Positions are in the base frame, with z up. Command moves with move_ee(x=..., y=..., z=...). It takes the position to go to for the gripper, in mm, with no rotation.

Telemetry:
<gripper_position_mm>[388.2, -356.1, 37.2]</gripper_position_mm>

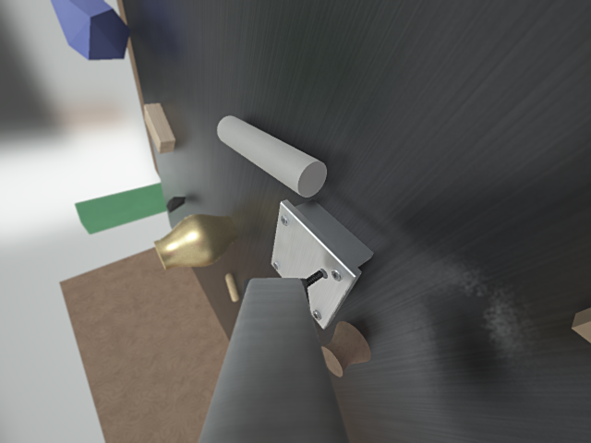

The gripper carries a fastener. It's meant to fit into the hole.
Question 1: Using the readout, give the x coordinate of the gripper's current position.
388.2 mm

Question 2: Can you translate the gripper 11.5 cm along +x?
move_ee(x=503.2, y=-356.1, z=37.2)

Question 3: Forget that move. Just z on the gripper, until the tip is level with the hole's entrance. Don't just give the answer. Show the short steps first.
Now at [388.2, -356.1, 37.2]
Move by [0.0, 0.0, -2.7]
x: 388.2 + 0.0 = 388.2
y: -356.1 + 0.0 = -356.1
z: 37.2 - 2.7 = 34.5
Answer: move_ee(x=388.2, y=-356.1, z=34.5)
